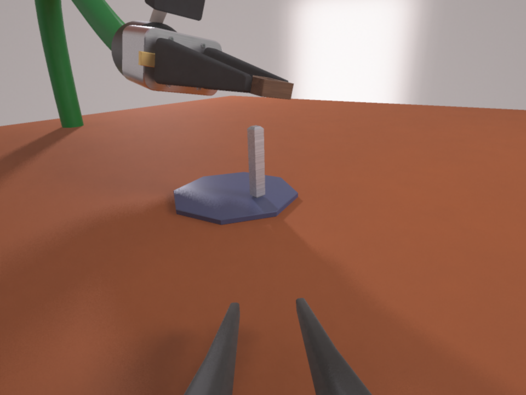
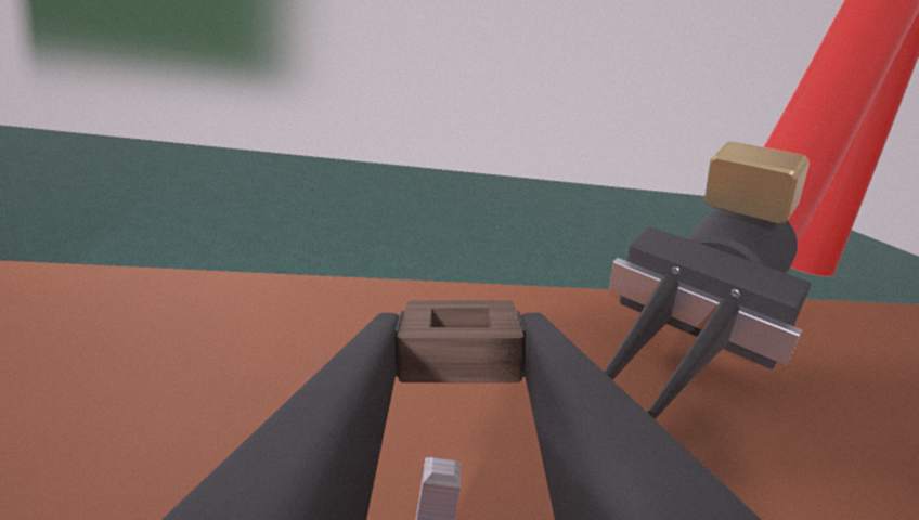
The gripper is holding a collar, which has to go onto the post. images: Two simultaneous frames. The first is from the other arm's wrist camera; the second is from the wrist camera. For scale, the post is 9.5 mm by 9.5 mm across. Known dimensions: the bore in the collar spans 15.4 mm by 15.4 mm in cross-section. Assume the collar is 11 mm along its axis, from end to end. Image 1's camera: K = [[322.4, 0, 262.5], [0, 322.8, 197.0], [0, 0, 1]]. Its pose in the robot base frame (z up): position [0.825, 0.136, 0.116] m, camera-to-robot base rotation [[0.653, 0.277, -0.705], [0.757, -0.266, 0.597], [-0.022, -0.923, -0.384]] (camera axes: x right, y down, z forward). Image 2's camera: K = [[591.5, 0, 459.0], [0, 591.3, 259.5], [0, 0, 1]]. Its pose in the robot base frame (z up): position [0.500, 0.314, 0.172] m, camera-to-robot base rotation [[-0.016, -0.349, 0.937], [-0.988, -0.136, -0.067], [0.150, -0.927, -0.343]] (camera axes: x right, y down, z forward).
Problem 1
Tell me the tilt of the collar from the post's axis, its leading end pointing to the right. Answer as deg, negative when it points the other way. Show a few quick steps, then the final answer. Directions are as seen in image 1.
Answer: Leading end at (263, 94)
10 mm back along its center line: (266, 80)
If it were straight, that would be at (263, 80)
The difference has a component of 2.6 px to the right
At about 1.37 px/mm, that's 2.6 / 1.37 = 1.9 mm
Its upper end leans asin(1.9 / 10) = 11° that way, so its leading end points to the left
Answer: -11
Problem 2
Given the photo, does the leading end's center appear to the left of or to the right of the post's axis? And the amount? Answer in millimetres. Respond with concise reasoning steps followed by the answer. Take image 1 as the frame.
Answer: Leading end at (263, 94), post at (255, 126)
Gap along the axis ≈ 24.8 mm
Pushed straight on, it lands at (264, 128)
Its miss has a component of 9.1 px to the right
Scale that way ≈ 1.27 px/mm
Offset = 9.1 / 1.27 = 7.2 mm
Answer: 7.2 mm right
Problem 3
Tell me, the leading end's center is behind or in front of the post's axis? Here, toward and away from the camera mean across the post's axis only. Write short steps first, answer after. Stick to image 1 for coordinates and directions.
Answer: Image 1: leading end at (263, 94), post at (255, 126)
Image 2: leading end at (460, 358), post at (443, 466)
Let g be the gap along the axis, d the offset away from image 1's camera, and s the offset to the right in image 1
s ≈ 7.2 mm
In image 1 it looks 22.7 mm out along the axis: 0.98 g + 0.17 d = 22.7
In image 2 it looks 26.8 mm out along the axis: 0.77 g - 0.53 d + 0.35 s = 26.8
Solving: g = 24.8 mm, d = -9.7 mm
Answer: In front
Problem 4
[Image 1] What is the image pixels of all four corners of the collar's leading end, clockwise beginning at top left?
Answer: (236, 89), (266, 92), (291, 99), (260, 96)
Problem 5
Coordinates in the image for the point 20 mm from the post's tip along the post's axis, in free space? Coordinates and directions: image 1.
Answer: (254, 100)
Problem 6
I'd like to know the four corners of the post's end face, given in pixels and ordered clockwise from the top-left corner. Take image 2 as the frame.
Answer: (433, 457), (454, 460), (454, 475), (432, 472)
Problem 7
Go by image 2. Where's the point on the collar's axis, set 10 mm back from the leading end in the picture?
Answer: (460, 322)
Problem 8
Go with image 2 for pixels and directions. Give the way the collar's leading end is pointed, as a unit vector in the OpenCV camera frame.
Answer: [0.00, 0.97, 0.23]
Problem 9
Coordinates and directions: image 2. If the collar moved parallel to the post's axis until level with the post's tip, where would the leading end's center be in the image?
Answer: (446, 437)
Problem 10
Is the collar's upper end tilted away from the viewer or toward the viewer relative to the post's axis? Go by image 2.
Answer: Away
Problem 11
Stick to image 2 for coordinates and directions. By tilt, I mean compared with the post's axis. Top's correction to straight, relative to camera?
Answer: 6° toward the camera.
